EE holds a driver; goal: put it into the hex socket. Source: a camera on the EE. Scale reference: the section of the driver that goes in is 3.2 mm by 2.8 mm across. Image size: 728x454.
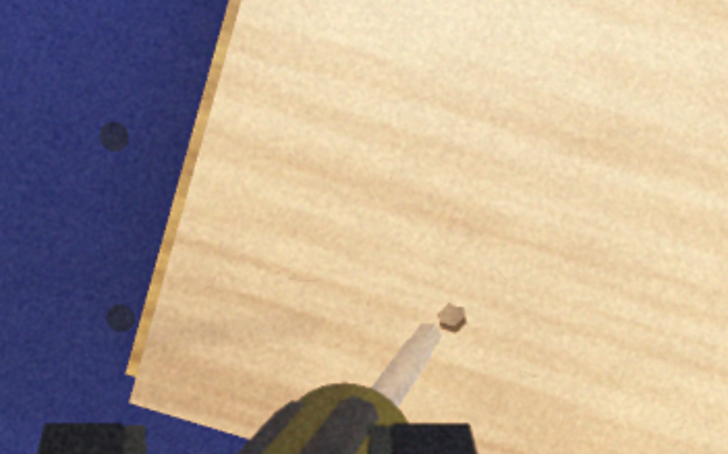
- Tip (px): [428, 335]

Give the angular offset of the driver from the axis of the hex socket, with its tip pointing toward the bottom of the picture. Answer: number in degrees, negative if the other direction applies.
+2.3

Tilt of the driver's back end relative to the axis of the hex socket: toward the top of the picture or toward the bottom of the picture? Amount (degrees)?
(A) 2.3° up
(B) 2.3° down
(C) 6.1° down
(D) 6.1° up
A
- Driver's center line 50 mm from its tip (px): [361, 430]
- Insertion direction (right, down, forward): [0.07, -0.33, 0.94]

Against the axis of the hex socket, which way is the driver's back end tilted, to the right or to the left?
Left

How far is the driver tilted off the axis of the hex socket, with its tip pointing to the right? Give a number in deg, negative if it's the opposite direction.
+7.7

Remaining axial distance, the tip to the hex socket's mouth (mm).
Hard to tell from nearly end-on: roughly 0 to 15 mm. A look from the side would help.
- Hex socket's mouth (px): [451, 318]

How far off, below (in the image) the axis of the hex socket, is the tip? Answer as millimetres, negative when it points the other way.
0

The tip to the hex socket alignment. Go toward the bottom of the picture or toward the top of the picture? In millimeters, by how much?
0 mm
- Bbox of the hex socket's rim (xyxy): [437, 304, 465, 332]

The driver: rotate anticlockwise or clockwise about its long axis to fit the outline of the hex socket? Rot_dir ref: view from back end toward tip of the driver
Clockwise

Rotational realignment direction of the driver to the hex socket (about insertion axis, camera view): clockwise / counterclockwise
clockwise
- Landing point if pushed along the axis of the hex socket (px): [426, 314]
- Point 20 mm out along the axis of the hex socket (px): [456, 356]
